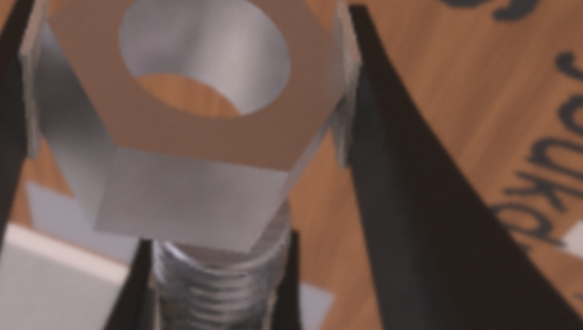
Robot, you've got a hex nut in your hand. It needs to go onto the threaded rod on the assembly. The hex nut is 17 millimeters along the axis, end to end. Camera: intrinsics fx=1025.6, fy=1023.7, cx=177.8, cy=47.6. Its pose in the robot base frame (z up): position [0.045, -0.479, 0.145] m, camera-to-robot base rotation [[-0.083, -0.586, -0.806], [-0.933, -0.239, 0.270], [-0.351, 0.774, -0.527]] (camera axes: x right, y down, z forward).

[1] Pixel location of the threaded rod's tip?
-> [221, 207]
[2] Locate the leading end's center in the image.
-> [174, 134]
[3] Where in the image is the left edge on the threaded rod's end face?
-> [156, 204]
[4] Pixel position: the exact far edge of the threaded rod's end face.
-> [223, 154]
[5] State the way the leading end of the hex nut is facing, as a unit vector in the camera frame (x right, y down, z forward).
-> [-0.21, 0.66, 0.73]
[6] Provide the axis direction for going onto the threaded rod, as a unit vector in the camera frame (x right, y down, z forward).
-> [-0.01, 0.68, 0.74]
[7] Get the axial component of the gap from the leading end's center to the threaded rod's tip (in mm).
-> 14.9 mm
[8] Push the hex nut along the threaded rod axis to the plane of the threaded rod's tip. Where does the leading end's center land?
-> [174, 201]
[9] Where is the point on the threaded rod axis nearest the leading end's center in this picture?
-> [226, 141]
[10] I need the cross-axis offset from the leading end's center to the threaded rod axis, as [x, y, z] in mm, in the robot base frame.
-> [-0.5, -6.5, -1.3]
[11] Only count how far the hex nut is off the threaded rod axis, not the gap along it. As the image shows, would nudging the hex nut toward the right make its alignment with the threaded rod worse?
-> No
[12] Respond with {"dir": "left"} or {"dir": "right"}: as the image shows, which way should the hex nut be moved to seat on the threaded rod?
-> {"dir": "right"}
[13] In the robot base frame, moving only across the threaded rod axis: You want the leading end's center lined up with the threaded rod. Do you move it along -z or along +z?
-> -z
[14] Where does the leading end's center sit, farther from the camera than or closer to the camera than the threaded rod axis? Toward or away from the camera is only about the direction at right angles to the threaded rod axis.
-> farther
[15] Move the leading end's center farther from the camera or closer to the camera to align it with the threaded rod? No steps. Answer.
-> closer
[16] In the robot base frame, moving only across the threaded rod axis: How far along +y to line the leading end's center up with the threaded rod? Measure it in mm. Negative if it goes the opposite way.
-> -6.5
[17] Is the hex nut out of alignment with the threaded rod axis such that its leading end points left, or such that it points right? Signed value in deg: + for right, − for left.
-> -12
